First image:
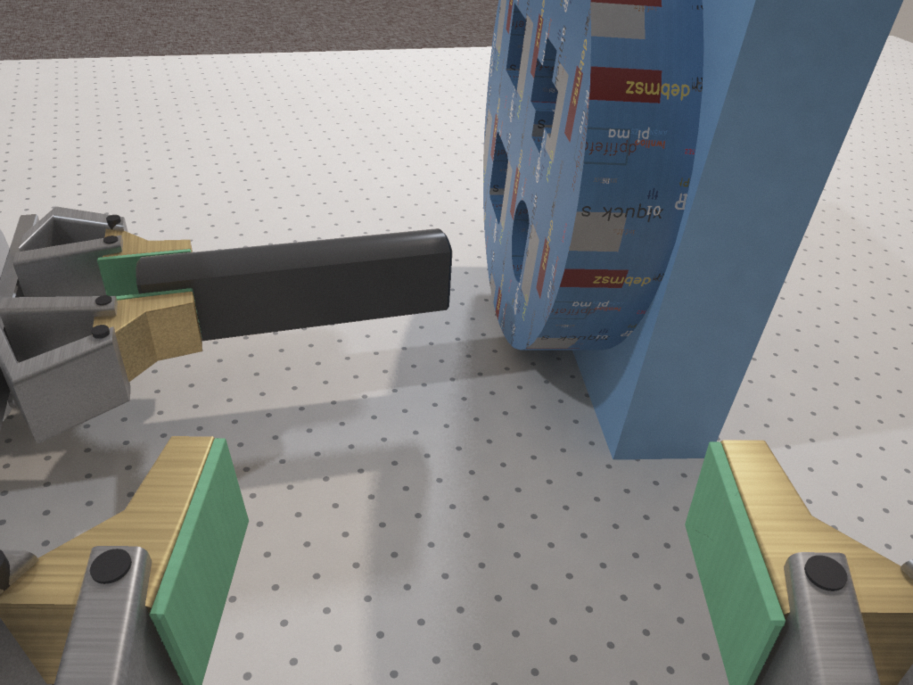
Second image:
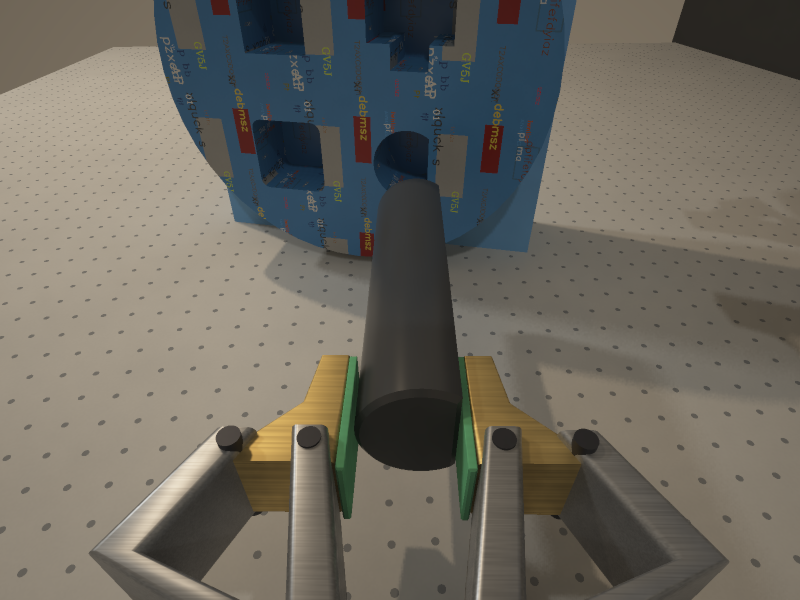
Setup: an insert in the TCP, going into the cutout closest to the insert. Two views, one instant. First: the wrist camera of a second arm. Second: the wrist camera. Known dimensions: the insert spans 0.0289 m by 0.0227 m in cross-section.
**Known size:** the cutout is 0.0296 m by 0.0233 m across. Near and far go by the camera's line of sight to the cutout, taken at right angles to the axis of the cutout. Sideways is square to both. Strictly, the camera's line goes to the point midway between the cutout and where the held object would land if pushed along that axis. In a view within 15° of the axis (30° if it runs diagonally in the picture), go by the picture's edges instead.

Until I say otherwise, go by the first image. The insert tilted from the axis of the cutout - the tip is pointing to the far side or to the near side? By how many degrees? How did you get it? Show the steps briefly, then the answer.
If it were straight, the insert would be seen about 83° from end-on
It's seen about 75° from end-on
Its back end leans 83 - 75 = 8° to the near side, so its tip points to the far side
Answer: far side, 8°

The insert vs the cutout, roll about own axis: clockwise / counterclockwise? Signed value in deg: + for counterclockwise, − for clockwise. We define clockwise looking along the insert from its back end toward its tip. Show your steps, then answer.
Across its tip, its midline runs from (443, 300) to (447, 236)
Matched to the cutout, that would run from (443, 300) to (447, 236)
So it's rolled about 0°
Answer: 0

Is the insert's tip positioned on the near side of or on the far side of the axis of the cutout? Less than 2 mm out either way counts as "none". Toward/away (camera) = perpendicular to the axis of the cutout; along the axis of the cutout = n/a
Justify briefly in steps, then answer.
The first image: tip at (445, 269), cutout at (520, 241)
The second image: tip at (415, 212), cutout at (407, 166)
Let g be the gap along the axis, d the offset away from the first image's camera, and s the offset downward in the first image
s ≈ 10.4 mm
In the first image it looks 26.1 mm out along the axis: 0.98 g + 0.22 d = 26.1
In the second image it looks 13.6 mm out along the axis: 0.4 g + 0.76 d + 0.52 s = 13.6
Solving: g = 27.5 mm, d = -3.7 mm
Answer: near side

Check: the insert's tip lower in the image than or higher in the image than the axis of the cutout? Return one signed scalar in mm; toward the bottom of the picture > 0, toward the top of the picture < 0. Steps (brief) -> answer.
Tip at (445, 269), cutout at (520, 241)
Gap along the axis ≈ 27.6 mm
Pushed straight in, it lands at (521, 270)
Its miss has a component of 29.1 px toward the bottom of the picture
Scale that way ≈ 2.8 px/mm
Offset = 29.1 / 2.8 = 10.4 mm
Answer: 10.4

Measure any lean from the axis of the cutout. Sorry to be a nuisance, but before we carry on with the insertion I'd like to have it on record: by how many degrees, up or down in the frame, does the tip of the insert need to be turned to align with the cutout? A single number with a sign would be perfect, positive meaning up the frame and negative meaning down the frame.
-7°

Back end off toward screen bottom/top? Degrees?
Toward screen bottom, 7°
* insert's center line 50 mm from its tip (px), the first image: (302, 285)
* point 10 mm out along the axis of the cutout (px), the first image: (493, 240)
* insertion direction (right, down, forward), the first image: [0.99, 0.00, 0.14]
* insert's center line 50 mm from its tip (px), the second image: (417, 293)
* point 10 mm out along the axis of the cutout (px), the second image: (402, 175)
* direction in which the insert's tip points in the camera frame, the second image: [0.01, -0.63, 0.78]
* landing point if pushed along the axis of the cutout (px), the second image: (426, 184)
